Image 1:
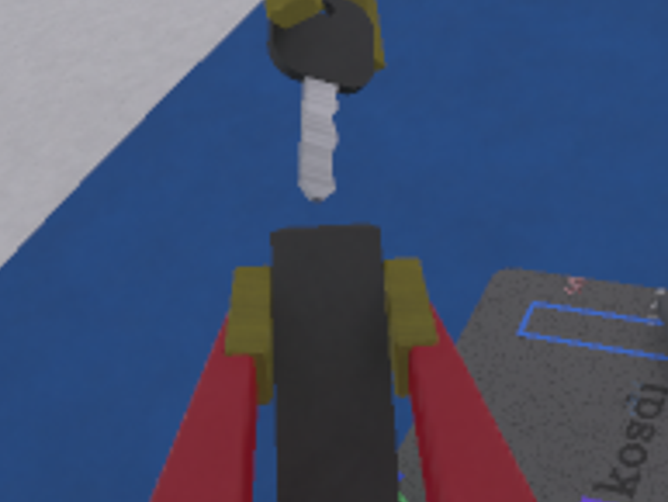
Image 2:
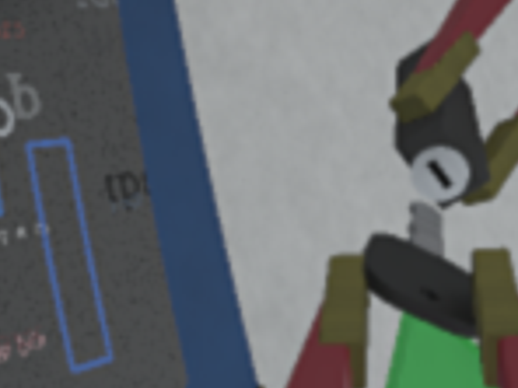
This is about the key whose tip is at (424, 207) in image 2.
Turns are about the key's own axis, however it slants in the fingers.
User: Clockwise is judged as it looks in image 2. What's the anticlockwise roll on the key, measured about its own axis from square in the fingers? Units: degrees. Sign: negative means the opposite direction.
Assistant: -30
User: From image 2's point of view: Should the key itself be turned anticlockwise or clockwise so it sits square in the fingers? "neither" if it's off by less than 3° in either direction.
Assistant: anticlockwise
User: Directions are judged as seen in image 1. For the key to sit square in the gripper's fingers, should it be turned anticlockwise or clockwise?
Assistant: clockwise
